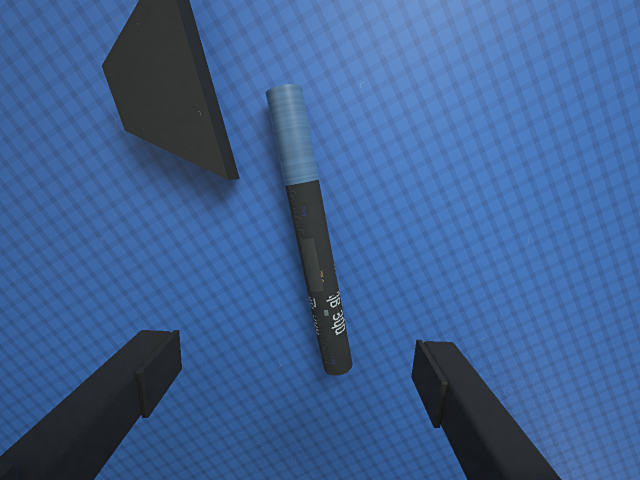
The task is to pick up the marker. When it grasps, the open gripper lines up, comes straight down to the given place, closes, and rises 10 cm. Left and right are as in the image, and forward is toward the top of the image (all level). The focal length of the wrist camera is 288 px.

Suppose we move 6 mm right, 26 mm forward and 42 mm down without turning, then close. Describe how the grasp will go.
The fingers miss it, and close on air.

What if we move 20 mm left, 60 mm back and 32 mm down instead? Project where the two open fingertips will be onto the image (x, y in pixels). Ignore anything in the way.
(184, 418) and (341, 424)

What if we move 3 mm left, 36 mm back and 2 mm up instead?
(180, 444) and (399, 452)

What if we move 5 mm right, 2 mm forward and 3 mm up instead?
(192, 348) and (431, 357)
